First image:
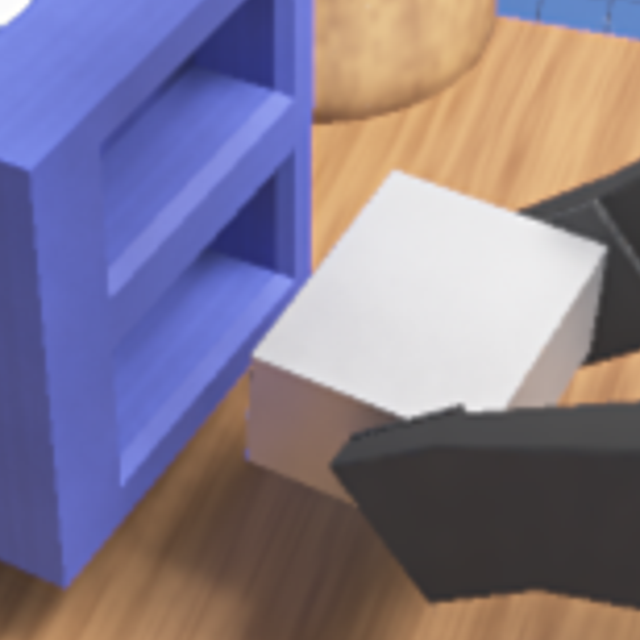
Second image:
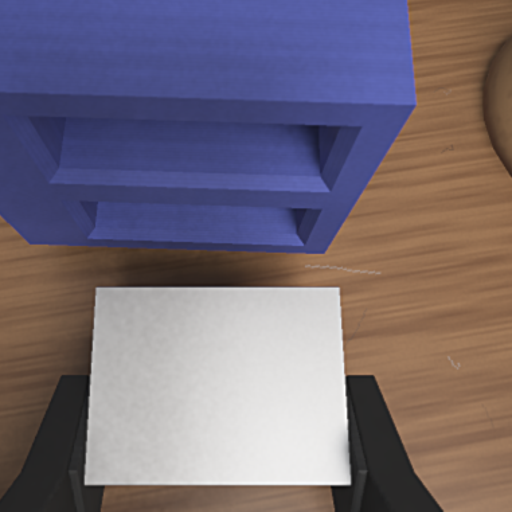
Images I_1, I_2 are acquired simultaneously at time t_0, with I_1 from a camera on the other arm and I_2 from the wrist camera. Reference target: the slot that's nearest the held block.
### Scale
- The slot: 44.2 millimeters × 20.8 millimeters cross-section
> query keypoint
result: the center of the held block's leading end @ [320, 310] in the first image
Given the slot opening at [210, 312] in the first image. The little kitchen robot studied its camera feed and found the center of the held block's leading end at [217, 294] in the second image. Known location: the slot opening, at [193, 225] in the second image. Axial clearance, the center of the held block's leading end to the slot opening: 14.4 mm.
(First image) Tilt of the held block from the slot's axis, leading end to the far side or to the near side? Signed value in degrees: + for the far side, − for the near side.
-4

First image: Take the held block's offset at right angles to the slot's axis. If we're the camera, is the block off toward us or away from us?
away from us

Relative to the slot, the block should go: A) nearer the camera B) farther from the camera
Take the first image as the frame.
A

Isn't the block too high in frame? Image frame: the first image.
Yes

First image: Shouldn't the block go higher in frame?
No

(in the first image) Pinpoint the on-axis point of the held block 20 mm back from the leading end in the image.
[455, 363]

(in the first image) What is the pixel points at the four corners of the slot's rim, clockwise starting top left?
[287, 166], [288, 278], [128, 466], [121, 351]

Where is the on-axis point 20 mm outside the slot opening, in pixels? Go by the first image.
[338, 361]

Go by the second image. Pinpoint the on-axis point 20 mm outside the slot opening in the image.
[188, 325]

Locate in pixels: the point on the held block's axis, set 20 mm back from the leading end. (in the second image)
[217, 405]

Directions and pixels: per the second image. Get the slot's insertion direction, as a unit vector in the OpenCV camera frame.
[0.03, -0.93, 0.36]

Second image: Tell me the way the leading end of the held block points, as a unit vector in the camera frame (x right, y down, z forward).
[0.00, -0.95, 0.30]

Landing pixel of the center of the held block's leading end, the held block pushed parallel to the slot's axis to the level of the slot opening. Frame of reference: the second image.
[220, 222]

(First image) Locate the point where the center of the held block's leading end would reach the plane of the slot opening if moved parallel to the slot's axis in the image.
[229, 277]
